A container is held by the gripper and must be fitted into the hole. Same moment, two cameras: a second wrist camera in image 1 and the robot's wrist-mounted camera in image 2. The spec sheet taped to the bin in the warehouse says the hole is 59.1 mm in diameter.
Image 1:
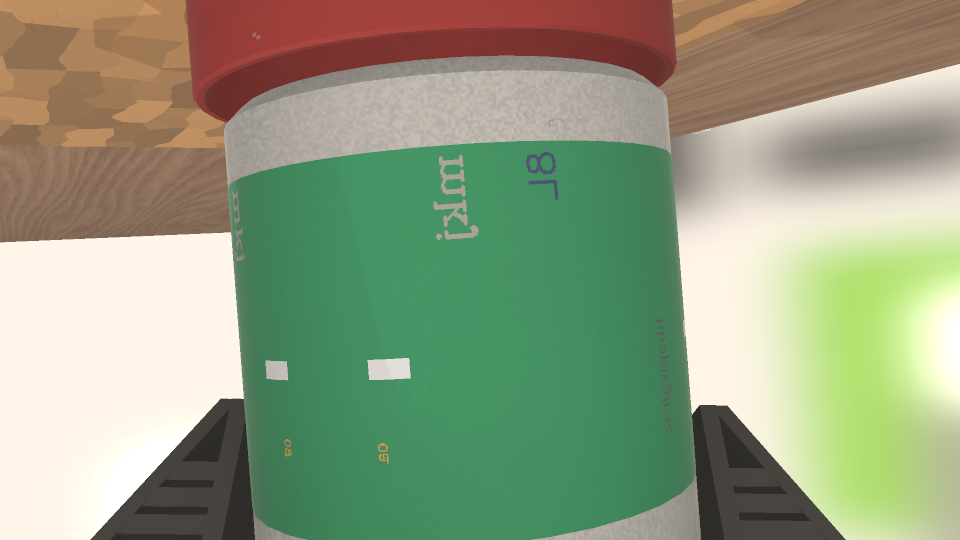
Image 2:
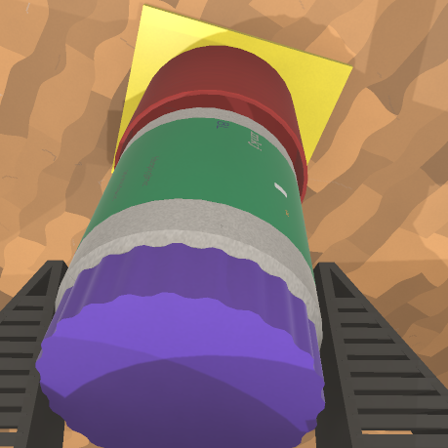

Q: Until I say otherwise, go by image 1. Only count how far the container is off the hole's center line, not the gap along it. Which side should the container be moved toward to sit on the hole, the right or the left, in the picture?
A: left
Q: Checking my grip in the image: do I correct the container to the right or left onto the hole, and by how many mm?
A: Left, 0.9 mm
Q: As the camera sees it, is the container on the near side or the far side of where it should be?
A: the near side
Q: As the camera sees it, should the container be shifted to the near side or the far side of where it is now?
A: the far side
